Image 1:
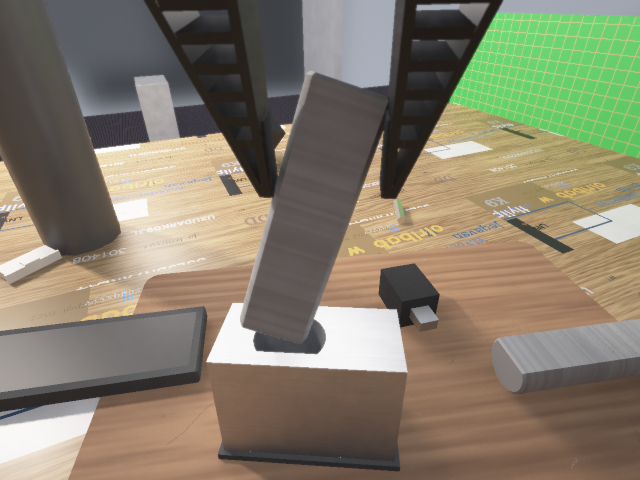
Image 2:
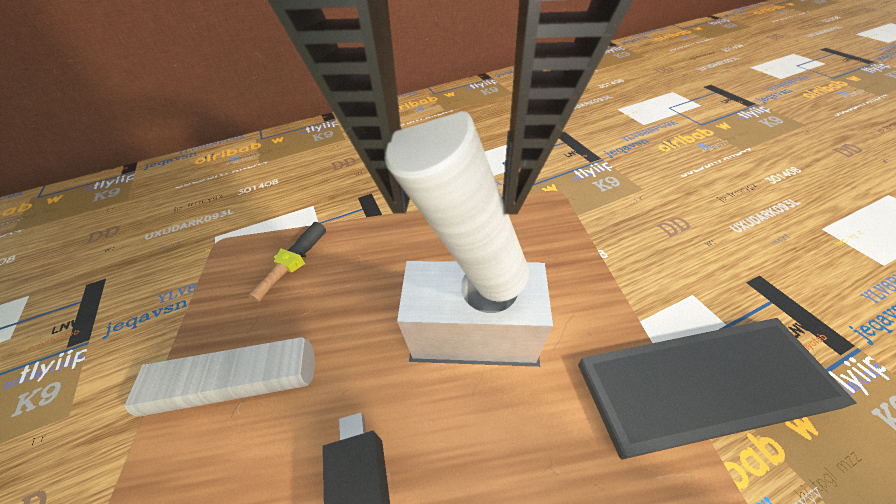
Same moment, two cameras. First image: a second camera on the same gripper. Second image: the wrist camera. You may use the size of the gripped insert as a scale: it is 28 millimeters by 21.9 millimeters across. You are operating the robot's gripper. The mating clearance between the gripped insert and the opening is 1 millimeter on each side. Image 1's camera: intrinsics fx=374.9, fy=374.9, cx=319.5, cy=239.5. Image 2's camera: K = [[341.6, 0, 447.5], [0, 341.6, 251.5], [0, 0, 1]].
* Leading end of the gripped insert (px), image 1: [274, 325]
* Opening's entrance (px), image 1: [289, 336]
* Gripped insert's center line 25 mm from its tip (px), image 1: [291, 272]
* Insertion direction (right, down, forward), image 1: [0.00, 0.88, 0.47]
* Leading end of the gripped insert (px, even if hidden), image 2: [501, 276]
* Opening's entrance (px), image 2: [489, 286]
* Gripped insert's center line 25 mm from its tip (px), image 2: [488, 252]
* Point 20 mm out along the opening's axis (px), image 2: [491, 265]
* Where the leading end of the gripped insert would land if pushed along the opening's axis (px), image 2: [500, 283]
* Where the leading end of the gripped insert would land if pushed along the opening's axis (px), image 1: [275, 339]
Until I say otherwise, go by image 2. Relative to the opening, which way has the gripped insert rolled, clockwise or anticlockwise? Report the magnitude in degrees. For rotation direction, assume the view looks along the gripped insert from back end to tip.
0°
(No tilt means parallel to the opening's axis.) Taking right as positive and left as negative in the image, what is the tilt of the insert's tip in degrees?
17°
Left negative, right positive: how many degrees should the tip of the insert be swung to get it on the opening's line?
-17°
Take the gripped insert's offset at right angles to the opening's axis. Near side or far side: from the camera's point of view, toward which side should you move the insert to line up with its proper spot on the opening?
Near side
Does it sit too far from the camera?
Yes.
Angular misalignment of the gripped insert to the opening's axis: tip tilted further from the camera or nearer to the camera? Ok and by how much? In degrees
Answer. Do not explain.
Further, 8°
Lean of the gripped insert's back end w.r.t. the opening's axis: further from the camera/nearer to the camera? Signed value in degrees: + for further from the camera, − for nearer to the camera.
-8
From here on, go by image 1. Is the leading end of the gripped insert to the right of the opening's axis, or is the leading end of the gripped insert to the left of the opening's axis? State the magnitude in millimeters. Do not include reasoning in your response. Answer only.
Left, 6 mm
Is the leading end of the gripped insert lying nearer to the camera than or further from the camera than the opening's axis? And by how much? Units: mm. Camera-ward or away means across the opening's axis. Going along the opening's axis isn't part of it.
Nearer, 1 mm
